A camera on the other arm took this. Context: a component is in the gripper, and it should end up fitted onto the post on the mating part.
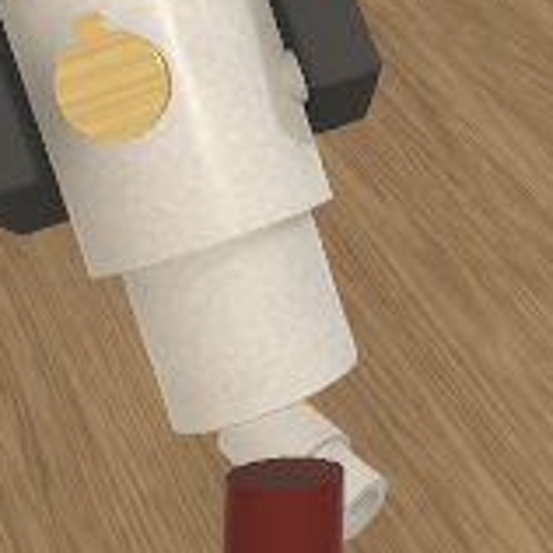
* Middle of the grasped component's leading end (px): [268, 390]
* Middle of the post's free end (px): [285, 472]
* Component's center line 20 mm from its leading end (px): [217, 238]
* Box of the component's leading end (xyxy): [174, 352, 358, 435]
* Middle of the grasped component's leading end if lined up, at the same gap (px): [288, 388]
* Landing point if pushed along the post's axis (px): [266, 476]
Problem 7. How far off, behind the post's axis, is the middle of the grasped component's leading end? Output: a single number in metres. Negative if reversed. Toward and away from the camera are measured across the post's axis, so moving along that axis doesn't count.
-0.0009
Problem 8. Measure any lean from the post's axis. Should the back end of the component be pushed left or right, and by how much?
Right, 19°
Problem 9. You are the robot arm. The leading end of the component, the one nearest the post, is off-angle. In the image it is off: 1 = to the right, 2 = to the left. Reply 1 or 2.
1
